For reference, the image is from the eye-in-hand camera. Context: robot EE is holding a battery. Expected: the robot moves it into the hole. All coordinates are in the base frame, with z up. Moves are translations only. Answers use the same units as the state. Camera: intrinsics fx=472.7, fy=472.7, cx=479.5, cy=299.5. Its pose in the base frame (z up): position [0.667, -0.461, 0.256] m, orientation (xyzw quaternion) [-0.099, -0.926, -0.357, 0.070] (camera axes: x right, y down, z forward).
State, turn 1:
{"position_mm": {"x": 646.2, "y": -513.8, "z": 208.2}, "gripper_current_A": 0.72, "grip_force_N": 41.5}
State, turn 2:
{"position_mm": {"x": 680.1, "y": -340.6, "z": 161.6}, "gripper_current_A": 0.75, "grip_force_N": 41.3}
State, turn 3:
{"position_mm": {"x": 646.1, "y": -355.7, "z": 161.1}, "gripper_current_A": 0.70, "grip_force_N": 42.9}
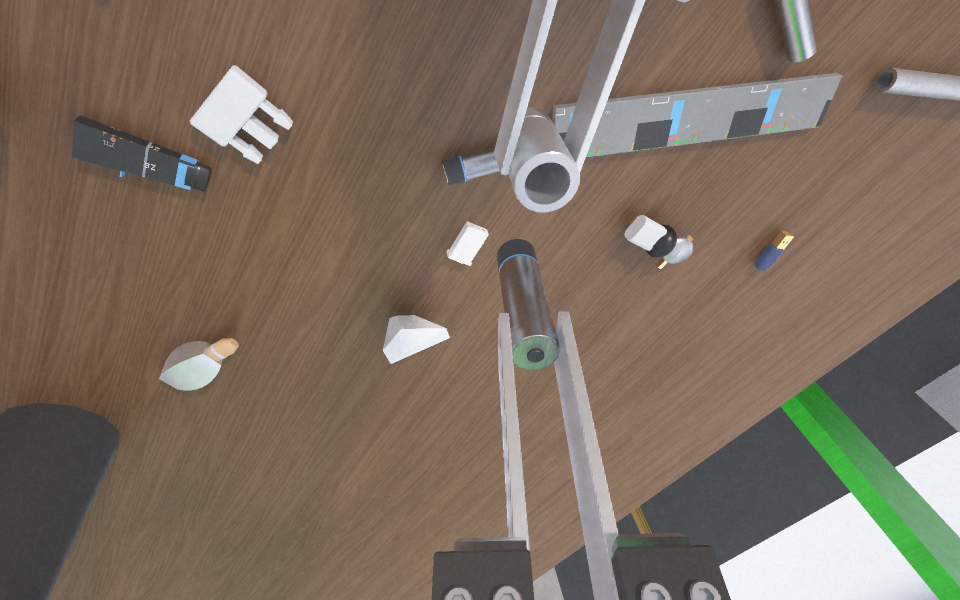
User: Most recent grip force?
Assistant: 42.9 N
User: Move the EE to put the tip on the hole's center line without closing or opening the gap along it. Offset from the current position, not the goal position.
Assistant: {"x": -14.0, "y": -22.8, "z": 1.1}
